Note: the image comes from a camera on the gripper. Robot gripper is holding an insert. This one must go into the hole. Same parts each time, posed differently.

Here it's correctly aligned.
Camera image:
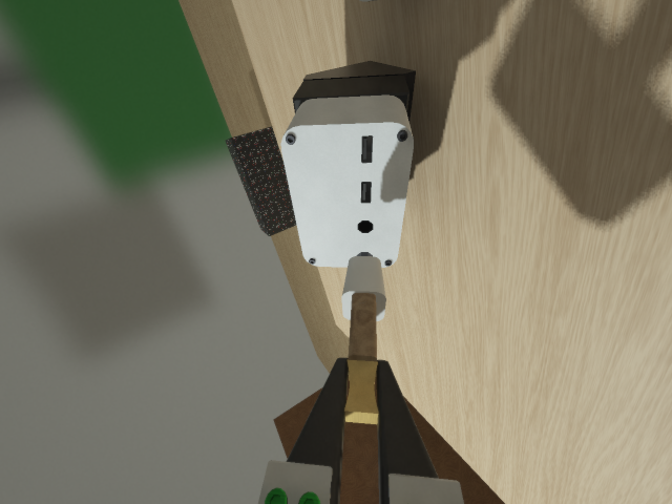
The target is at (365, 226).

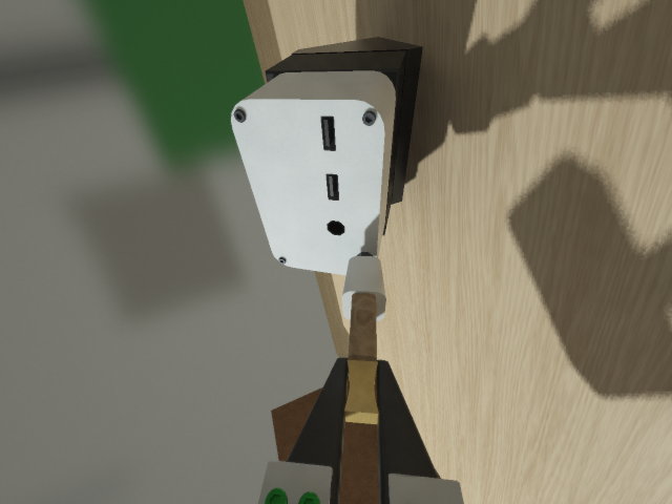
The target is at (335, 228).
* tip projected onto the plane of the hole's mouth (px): (365, 254)
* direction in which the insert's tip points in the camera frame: [0.10, -0.72, 0.69]

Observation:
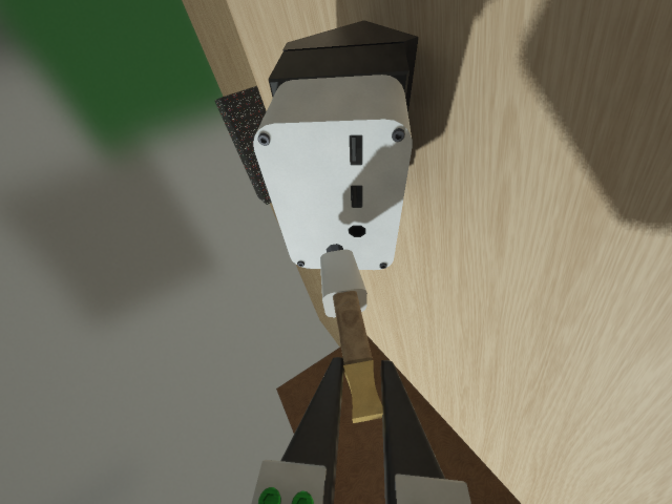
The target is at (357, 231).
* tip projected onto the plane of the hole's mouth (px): (336, 231)
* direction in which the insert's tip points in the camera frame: [-0.15, -0.79, 0.60]

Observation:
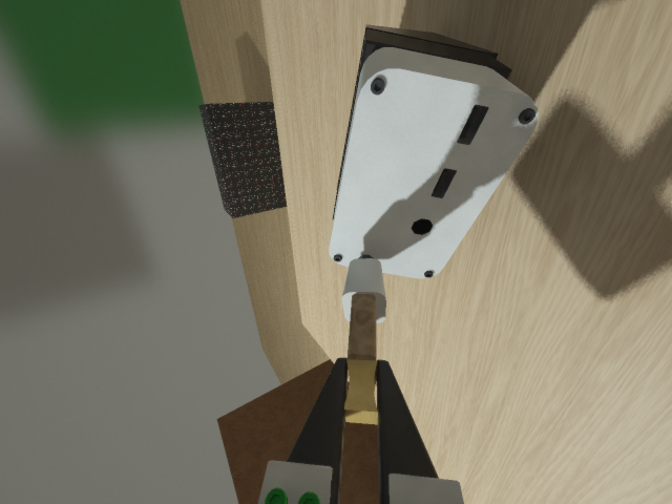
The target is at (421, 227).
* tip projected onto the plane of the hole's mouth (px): (365, 257)
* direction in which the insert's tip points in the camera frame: [0.11, -0.69, 0.71]

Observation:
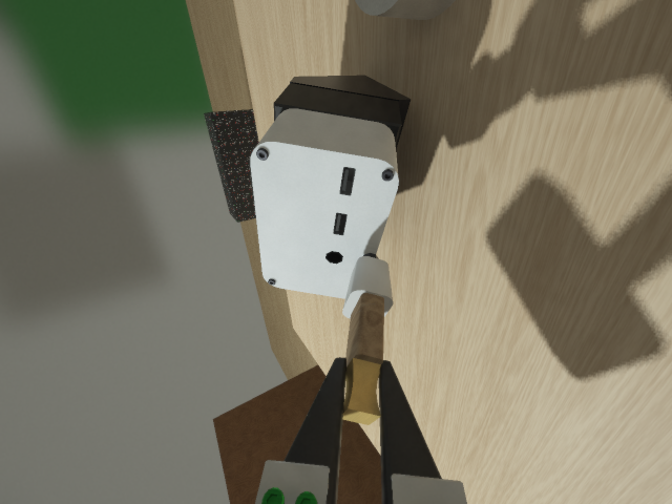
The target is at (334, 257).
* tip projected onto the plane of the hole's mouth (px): (370, 257)
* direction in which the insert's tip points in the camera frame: [0.15, -0.71, 0.69]

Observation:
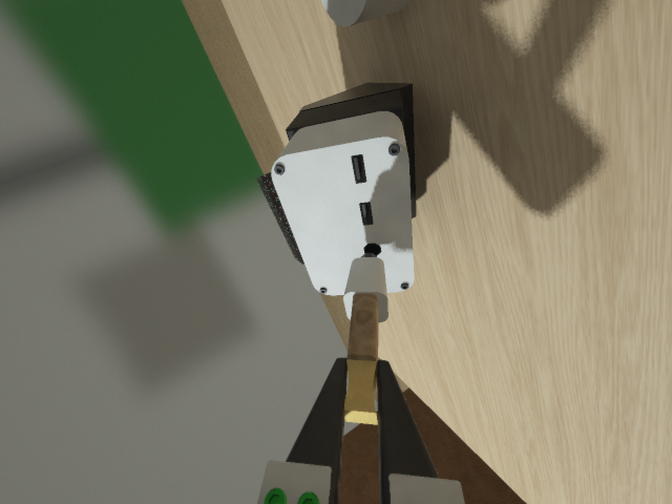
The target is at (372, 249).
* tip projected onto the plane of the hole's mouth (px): (369, 249)
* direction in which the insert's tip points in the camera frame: [0.13, -0.71, 0.69]

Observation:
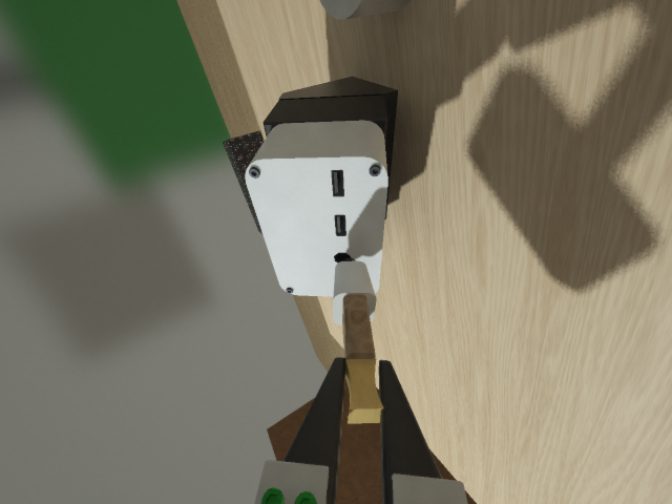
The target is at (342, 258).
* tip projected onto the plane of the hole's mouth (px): (349, 258)
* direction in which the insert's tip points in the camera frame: [-0.02, -0.66, 0.75]

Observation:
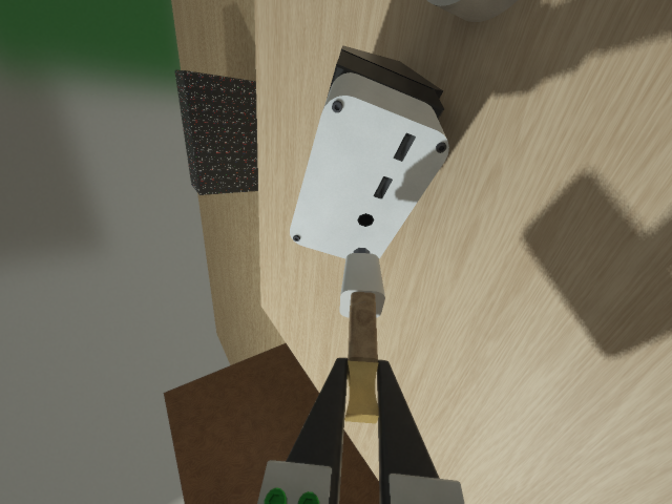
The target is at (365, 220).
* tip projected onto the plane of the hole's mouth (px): (362, 219)
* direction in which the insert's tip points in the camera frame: [0.07, -0.76, 0.65]
